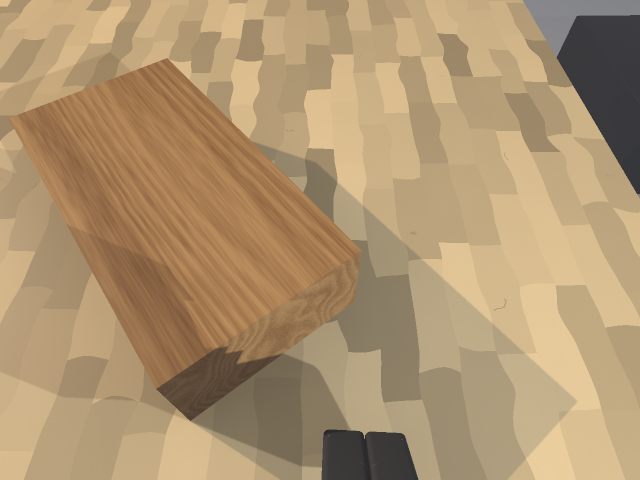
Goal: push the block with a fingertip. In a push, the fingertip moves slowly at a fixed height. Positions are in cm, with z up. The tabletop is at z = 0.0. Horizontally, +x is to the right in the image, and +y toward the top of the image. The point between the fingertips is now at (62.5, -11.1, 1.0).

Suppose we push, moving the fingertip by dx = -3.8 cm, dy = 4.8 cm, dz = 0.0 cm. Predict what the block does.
It slides along with almost no turn.
